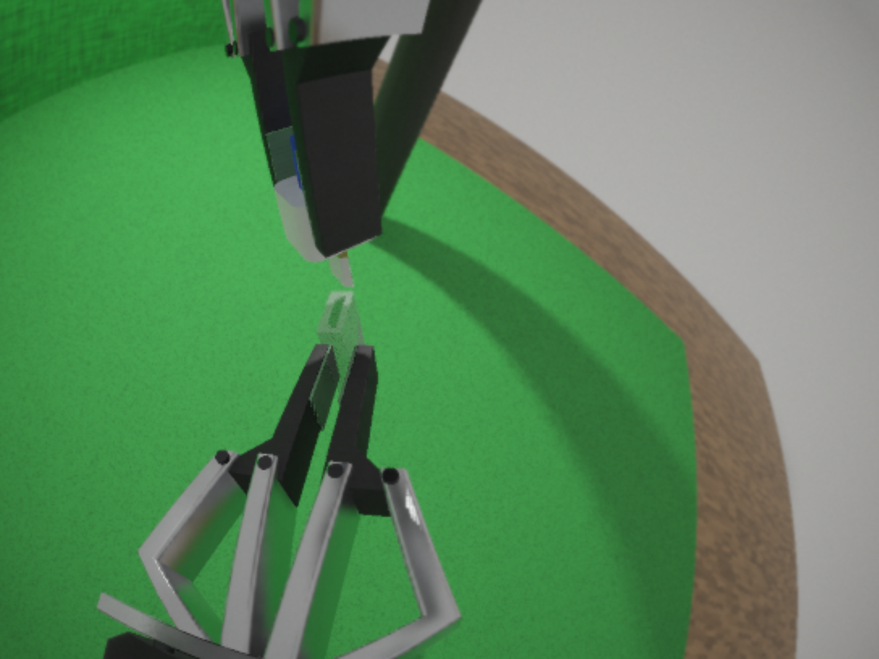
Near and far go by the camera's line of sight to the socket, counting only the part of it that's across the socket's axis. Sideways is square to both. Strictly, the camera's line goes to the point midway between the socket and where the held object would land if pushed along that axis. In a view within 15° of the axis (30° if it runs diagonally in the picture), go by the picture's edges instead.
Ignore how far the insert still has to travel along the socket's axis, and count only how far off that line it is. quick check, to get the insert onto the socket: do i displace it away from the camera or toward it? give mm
toward the camera, 3.9 mm
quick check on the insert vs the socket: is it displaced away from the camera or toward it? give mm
away from the camera, 3.9 mm
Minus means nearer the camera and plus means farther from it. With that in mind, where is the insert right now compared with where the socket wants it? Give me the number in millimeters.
+3.9 mm
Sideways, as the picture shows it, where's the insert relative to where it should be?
Too far right
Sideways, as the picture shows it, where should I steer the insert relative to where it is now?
Further left
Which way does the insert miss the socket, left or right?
right
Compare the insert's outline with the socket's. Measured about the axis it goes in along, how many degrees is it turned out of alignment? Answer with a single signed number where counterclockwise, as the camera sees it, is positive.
+41 degrees
